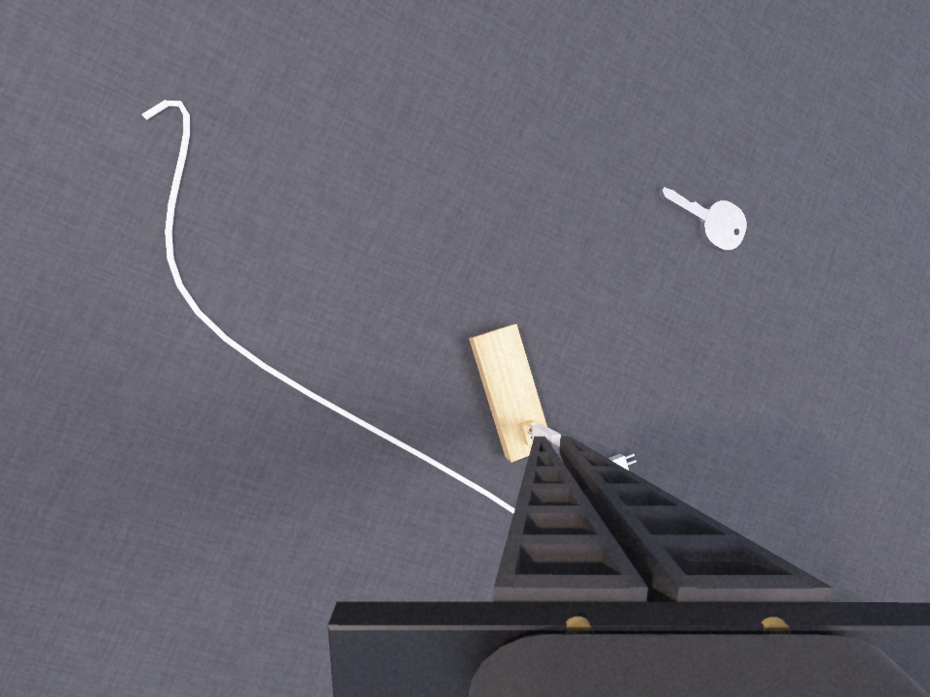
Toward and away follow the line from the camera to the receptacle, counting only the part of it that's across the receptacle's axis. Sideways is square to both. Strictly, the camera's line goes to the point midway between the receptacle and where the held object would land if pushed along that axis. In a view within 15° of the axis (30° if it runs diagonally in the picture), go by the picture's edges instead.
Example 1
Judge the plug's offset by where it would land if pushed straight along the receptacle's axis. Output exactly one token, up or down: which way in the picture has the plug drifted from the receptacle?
up
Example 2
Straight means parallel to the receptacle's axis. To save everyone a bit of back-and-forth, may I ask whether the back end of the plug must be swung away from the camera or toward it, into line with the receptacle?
Toward
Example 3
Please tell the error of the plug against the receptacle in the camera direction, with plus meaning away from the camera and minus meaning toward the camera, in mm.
-4 mm
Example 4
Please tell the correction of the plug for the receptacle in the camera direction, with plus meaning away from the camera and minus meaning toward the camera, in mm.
+4 mm
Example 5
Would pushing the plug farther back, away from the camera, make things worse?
No
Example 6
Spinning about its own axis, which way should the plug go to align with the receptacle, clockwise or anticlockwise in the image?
It should go anticlockwise.
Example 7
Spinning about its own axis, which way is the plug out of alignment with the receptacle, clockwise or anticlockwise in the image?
It's out clockwise.
